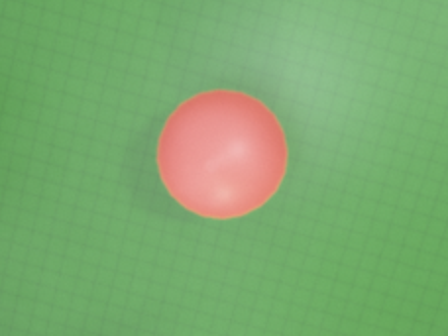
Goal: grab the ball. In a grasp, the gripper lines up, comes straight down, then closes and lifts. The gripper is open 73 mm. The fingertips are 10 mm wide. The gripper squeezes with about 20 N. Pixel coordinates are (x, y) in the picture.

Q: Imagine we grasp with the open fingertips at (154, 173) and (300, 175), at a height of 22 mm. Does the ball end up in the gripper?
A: Yes.
